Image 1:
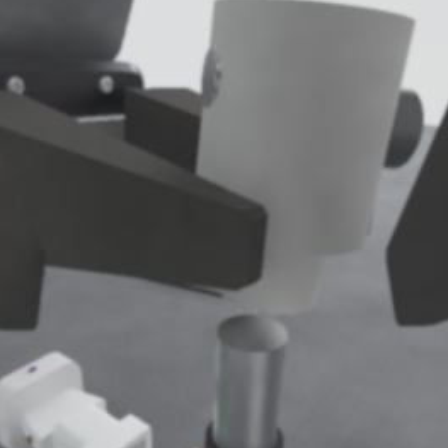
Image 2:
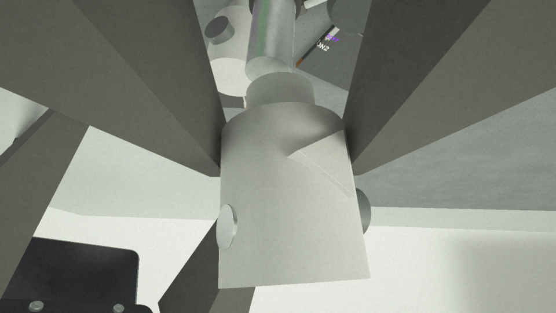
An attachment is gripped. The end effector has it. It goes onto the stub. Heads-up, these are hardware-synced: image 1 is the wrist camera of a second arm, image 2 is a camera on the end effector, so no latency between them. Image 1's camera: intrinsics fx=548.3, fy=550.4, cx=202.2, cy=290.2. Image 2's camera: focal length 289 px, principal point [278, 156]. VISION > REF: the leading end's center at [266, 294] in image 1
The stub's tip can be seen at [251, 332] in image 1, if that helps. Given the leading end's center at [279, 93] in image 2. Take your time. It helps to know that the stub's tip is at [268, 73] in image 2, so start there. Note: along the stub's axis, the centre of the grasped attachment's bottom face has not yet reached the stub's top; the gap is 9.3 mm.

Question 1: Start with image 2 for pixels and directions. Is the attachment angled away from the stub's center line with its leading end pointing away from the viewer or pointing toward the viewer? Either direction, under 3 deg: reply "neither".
neither
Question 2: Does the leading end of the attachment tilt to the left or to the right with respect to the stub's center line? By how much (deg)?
7 deg left
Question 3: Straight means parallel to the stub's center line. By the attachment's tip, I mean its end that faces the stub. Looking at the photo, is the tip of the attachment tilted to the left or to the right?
To the left.
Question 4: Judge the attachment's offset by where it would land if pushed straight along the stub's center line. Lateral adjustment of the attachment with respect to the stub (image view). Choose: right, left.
Left
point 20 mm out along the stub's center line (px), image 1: [257, 261]
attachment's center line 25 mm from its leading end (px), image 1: [282, 197]
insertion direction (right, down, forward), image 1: [-0.02, 0.88, 0.47]
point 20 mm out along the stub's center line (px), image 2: [263, 118]
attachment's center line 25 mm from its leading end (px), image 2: [284, 155]
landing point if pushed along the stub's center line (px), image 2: [281, 73]
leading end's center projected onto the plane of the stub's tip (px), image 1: [263, 325]
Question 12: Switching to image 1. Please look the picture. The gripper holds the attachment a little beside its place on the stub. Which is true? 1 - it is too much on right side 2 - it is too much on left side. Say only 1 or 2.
1
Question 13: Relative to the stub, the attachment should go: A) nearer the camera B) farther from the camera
A
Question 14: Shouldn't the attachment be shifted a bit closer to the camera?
Yes
